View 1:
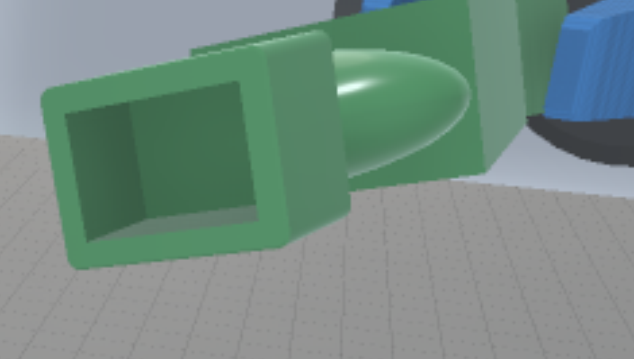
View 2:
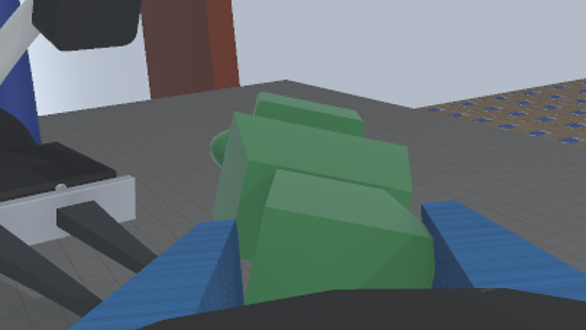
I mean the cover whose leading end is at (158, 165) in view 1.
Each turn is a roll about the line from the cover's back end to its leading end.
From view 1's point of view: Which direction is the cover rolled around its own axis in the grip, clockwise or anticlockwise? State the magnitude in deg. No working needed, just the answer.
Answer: anticlockwise, 17°

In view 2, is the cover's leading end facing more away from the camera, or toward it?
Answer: away

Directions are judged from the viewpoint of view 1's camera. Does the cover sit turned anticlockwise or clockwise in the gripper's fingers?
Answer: anticlockwise

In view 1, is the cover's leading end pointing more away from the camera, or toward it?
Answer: toward

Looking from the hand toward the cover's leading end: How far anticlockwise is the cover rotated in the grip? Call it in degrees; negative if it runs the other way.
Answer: -17
